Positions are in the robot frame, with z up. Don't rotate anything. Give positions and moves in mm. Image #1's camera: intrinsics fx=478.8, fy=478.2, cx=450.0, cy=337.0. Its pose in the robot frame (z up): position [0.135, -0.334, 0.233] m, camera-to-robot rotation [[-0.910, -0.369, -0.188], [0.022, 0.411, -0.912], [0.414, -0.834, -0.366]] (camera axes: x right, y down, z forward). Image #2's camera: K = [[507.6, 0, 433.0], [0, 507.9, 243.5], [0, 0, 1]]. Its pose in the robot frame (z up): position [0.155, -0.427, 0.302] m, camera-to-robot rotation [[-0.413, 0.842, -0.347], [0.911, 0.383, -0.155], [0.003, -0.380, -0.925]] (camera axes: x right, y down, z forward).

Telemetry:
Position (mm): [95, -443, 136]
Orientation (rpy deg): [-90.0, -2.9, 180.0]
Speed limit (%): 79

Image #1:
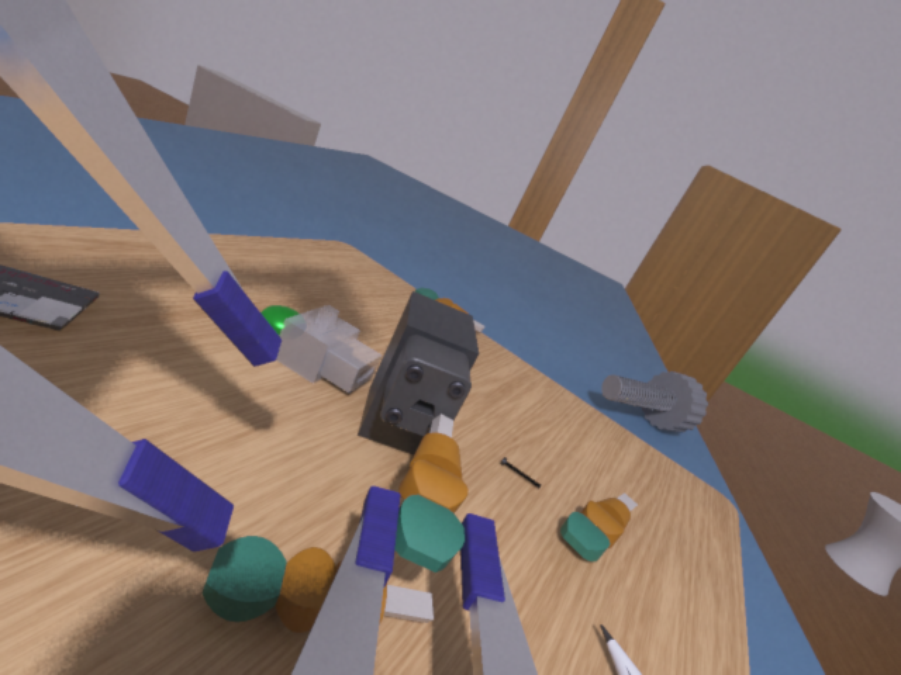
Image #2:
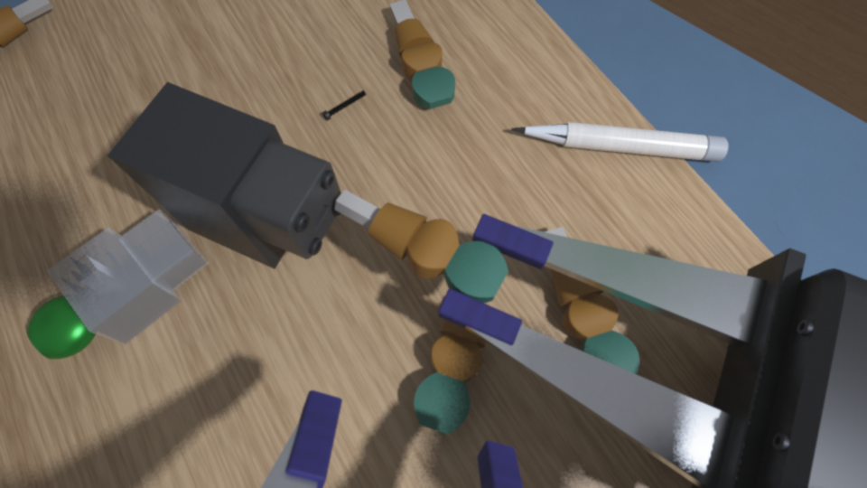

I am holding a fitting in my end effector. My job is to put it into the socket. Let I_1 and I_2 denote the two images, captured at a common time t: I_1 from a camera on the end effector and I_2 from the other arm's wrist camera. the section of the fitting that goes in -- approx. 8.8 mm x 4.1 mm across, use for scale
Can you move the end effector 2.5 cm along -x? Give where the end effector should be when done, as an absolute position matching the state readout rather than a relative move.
[70, -443, 136]

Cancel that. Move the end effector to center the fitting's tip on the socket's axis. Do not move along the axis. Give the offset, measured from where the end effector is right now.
[9, 0, 1]

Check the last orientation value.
[-90.0, -2.9, 180.0]
